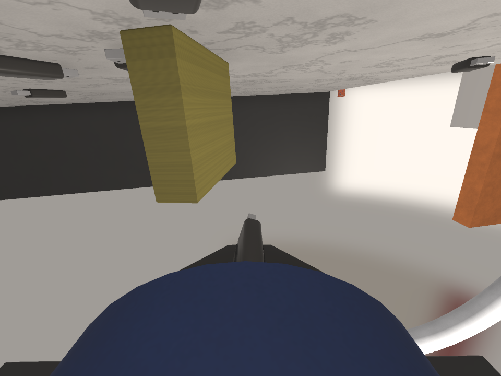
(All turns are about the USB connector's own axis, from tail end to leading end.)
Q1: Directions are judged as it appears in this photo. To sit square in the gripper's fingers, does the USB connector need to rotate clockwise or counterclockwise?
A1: Counterclockwise
